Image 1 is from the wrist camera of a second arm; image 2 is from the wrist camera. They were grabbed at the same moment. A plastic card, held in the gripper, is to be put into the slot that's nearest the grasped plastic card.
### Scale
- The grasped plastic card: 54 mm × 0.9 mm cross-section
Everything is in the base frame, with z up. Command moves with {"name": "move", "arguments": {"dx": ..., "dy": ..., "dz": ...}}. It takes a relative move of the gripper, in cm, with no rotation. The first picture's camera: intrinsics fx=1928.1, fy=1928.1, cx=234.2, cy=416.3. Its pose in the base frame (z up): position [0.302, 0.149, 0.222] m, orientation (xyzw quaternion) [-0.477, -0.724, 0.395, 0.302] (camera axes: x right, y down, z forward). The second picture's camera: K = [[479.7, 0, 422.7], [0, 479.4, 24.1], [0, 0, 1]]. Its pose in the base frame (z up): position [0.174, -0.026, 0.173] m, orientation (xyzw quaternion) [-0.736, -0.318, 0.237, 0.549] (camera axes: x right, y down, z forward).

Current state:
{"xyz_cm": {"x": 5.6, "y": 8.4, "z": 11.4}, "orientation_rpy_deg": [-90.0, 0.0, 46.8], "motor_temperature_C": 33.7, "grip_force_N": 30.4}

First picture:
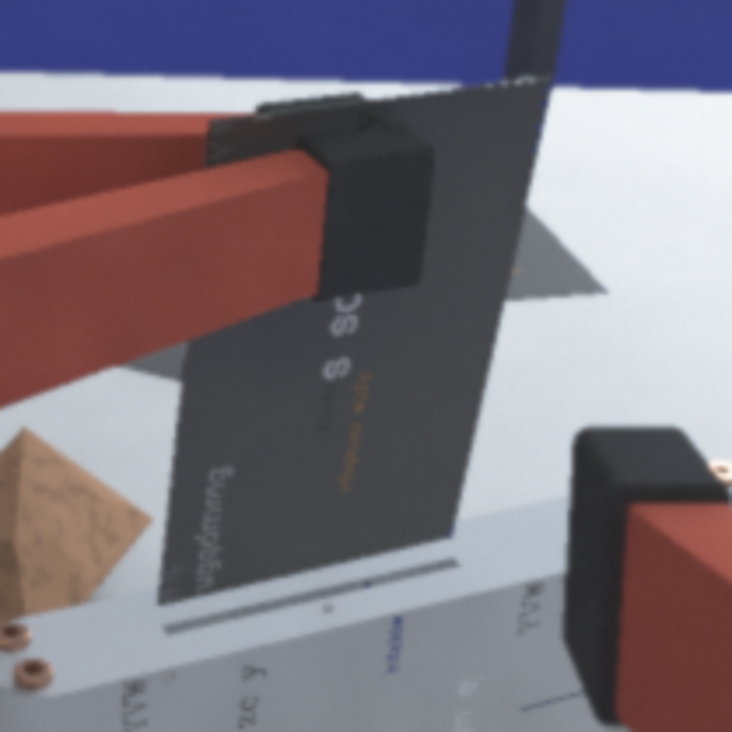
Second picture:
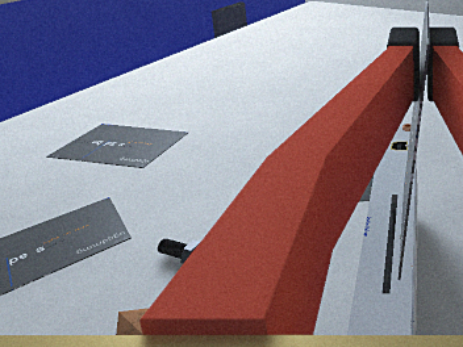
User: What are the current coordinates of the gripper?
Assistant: {"x": 5.6, "y": 8.4, "z": 11.4}
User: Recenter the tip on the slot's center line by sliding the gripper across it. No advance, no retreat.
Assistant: {"name": "move", "arguments": {"dx": -0.7, "dy": 0.0, "dz": 0.0}}
